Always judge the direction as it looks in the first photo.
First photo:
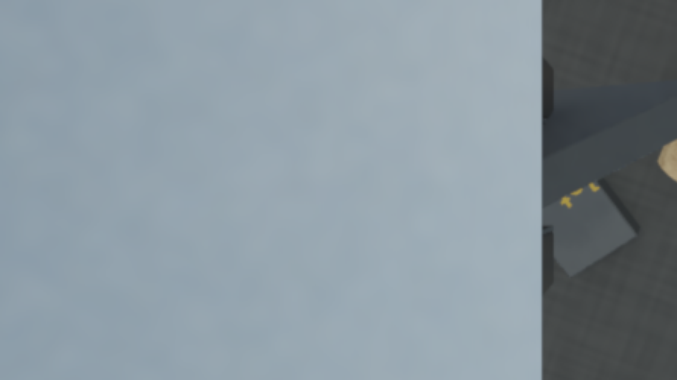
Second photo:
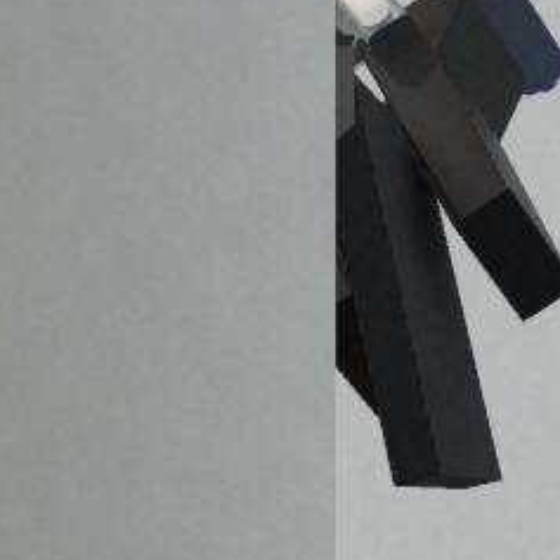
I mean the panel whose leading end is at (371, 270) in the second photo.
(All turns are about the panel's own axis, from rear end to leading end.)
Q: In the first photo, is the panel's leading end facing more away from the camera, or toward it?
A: away
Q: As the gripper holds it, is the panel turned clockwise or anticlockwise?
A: anticlockwise
